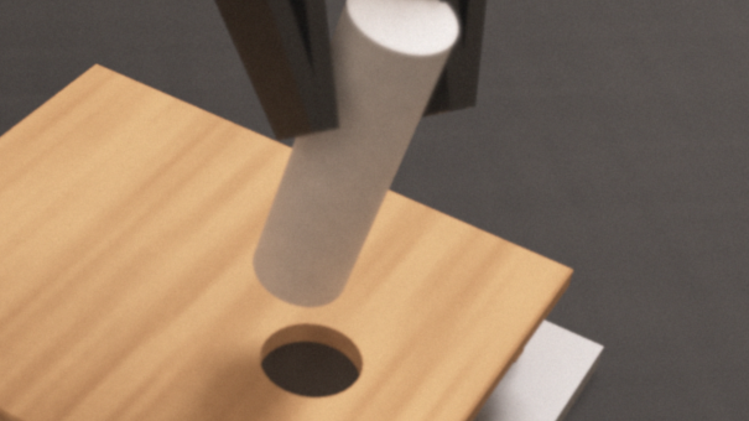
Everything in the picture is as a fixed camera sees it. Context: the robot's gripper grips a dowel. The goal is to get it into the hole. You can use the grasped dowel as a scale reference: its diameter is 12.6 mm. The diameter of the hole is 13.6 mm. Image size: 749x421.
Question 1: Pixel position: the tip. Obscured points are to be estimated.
x=299, y=269

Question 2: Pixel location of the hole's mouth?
x=311, y=359

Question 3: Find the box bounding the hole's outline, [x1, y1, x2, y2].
[259, 323, 362, 397]

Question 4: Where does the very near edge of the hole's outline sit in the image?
x=307, y=397

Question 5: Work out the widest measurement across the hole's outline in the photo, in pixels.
104 px

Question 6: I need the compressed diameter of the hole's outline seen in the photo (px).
74 px

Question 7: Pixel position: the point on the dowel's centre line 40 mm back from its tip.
x=393, y=37

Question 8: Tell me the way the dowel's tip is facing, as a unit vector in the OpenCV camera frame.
[-0.25, 0.65, 0.72]

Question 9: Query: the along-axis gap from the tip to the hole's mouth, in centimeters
1.07 cm

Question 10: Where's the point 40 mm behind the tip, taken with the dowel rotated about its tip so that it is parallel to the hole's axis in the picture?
x=330, y=4

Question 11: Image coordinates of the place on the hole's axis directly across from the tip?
x=319, y=300

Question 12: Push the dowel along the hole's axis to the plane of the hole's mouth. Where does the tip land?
x=293, y=328

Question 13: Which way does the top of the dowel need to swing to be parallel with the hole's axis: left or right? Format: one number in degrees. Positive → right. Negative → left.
-10.6

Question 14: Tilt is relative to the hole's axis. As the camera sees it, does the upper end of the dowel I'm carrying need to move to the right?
No

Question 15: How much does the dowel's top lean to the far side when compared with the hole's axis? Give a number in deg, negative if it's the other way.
-5.7

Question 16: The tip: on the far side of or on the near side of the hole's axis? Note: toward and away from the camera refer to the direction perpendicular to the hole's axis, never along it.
Far side

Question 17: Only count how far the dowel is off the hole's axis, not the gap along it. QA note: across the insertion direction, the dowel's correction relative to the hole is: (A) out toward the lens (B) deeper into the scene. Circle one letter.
A
